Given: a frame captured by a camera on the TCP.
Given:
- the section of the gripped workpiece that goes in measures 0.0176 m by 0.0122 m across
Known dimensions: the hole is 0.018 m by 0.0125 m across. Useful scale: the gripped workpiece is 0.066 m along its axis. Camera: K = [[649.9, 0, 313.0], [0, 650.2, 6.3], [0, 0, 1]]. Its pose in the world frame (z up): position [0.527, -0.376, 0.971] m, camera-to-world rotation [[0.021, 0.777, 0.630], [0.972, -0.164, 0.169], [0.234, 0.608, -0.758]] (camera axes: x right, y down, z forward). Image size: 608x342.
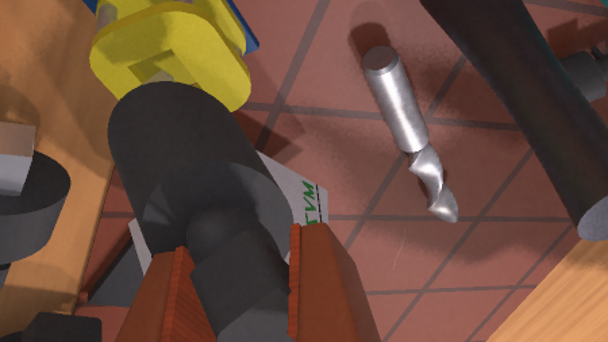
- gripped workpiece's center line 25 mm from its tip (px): (195, 173)
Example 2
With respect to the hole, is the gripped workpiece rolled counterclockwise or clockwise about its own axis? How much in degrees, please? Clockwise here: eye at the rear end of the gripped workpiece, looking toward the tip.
0°
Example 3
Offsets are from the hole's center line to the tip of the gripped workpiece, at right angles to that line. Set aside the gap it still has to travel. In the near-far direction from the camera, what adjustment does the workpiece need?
Move it farther from the camera.
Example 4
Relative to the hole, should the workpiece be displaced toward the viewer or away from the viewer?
Away from the viewer
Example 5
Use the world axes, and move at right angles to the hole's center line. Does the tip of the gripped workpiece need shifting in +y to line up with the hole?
yes
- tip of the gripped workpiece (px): (159, 103)
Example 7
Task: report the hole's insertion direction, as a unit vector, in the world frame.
[-0.03, 0.08, -1.00]
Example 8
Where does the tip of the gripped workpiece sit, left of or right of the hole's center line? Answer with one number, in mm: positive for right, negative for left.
-1.6
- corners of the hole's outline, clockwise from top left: (126, 66), (170, 48), (203, 90), (162, 107)
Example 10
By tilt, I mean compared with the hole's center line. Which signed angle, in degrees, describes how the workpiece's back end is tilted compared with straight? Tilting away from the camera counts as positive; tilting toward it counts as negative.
-9°
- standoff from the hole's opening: 12.4 mm
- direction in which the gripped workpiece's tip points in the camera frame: [-0.48, -0.50, 0.72]
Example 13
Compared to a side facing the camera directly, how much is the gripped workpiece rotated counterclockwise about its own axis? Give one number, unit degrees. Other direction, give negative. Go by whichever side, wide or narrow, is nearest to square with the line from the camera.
11
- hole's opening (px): (166, 79)
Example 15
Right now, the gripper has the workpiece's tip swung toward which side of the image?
Left
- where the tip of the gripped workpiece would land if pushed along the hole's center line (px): (160, 67)
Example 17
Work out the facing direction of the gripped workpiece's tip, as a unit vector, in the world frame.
[0.06, -0.26, -0.96]
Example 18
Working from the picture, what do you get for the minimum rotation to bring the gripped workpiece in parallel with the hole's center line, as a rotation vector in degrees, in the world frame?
[20, 5, 0]
